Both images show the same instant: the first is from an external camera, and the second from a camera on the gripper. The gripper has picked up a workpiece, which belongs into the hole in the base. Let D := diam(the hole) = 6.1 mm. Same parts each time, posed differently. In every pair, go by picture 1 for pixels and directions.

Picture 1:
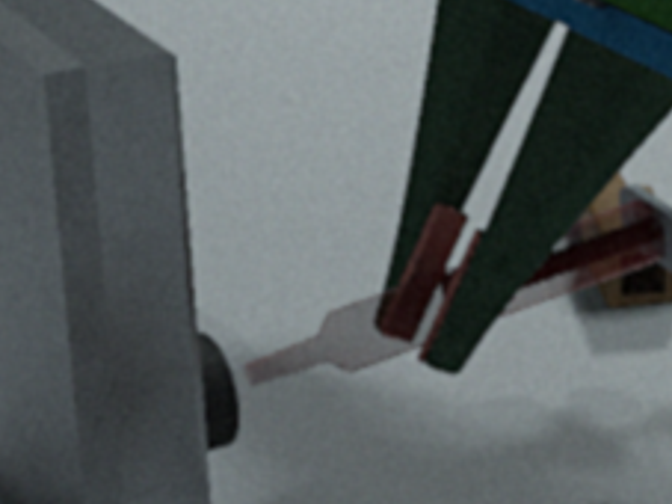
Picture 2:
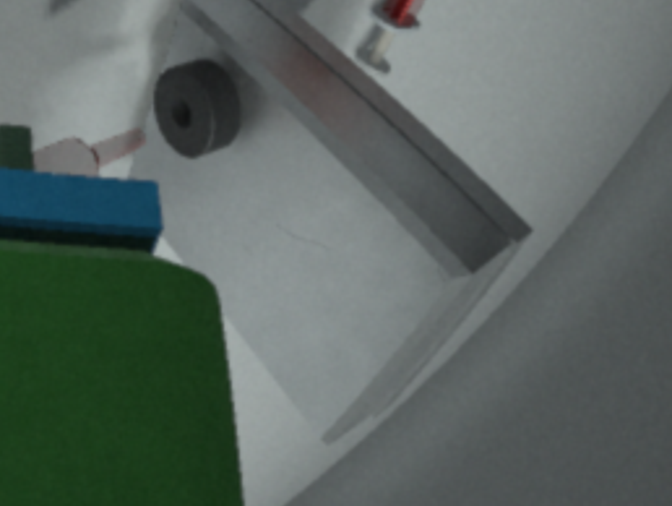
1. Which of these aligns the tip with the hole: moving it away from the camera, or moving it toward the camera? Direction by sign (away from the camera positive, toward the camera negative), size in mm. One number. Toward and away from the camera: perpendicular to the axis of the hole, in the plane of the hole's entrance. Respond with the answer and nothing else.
-5.1
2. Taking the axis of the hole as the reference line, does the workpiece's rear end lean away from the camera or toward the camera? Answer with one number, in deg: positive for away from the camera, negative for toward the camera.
-6
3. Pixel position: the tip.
(248, 375)

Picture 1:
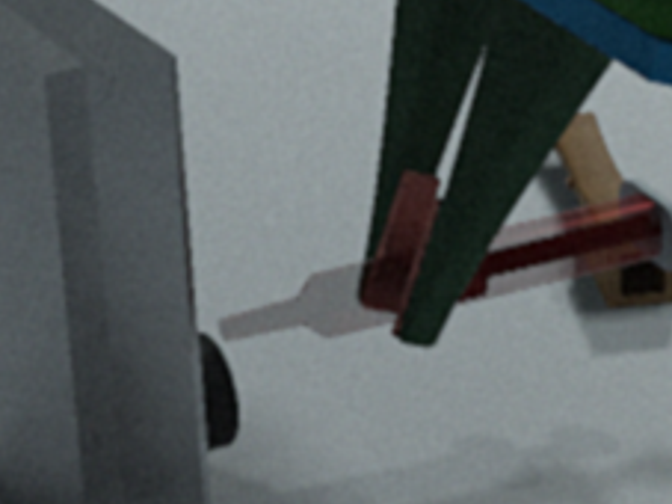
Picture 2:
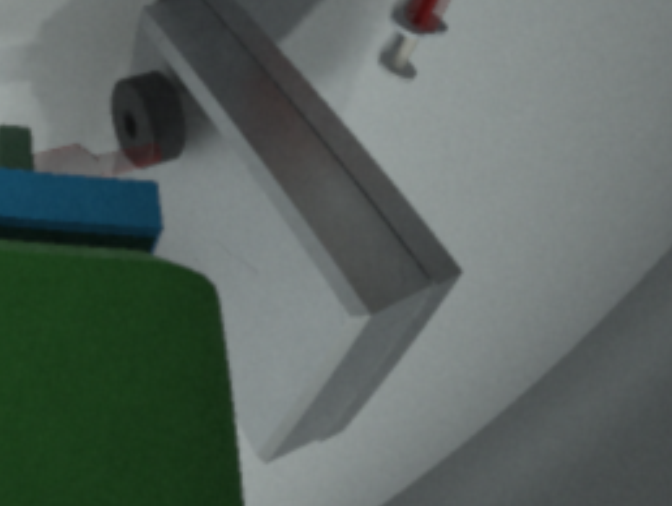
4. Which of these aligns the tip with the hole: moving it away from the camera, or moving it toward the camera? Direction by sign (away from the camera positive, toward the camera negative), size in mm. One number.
8.0
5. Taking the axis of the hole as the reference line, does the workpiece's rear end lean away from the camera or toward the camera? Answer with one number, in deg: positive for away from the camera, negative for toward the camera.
-5
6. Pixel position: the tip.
(222, 330)

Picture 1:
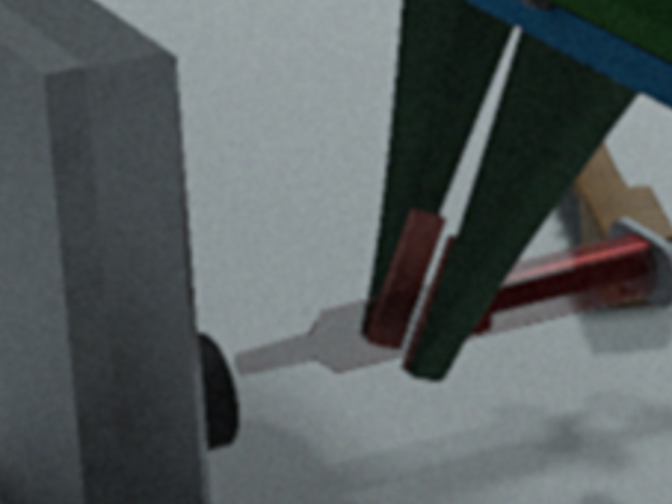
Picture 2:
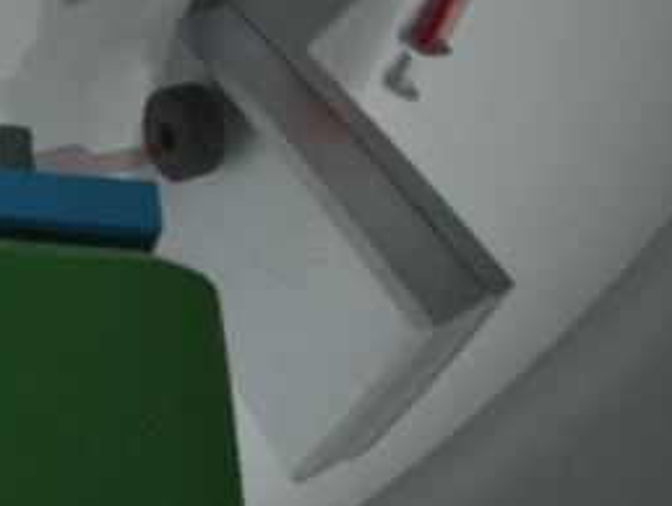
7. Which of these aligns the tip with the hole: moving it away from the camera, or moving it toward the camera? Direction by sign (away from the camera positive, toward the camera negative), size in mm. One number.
1.5
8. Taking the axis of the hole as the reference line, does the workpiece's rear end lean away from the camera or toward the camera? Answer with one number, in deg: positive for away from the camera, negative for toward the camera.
0
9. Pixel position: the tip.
(238, 364)
